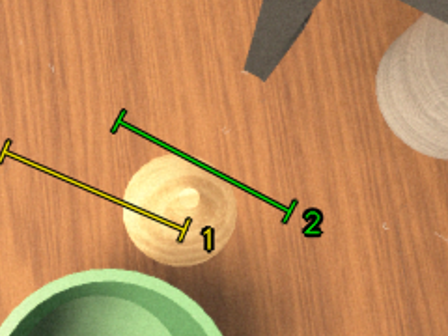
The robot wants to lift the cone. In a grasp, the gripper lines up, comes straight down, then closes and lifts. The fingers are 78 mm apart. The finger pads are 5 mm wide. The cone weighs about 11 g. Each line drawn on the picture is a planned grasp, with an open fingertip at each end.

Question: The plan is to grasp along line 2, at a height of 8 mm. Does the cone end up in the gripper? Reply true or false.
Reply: false
